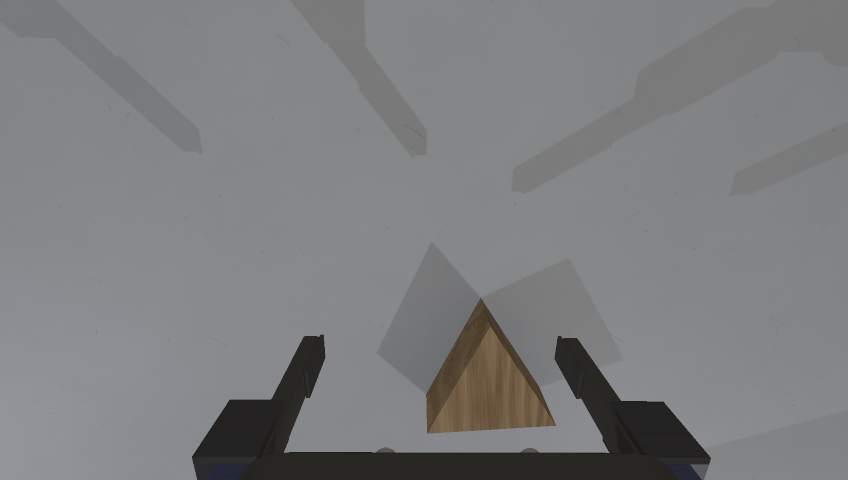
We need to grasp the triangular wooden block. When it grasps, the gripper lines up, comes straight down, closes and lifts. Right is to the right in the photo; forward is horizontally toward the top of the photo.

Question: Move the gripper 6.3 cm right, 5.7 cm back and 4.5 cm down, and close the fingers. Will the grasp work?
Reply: No.

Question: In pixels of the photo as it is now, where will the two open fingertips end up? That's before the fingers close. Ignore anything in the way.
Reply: (460, 383) and (624, 384)

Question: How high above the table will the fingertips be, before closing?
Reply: 1.9 cm

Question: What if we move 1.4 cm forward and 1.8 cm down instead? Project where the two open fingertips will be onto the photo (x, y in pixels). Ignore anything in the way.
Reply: (331, 294) and (545, 296)

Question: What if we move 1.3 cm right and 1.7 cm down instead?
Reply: (363, 323) and (571, 324)

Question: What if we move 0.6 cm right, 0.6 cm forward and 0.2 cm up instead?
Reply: (337, 336) and (573, 337)

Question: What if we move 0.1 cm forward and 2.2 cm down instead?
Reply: (335, 315) and (540, 317)

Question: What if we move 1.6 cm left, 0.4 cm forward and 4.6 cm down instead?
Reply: (313, 288) and (496, 290)

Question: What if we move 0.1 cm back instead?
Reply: (325, 347) and (555, 349)

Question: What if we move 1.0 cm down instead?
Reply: (330, 332) and (547, 334)

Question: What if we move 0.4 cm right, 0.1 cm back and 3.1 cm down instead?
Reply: (348, 310) and (542, 312)
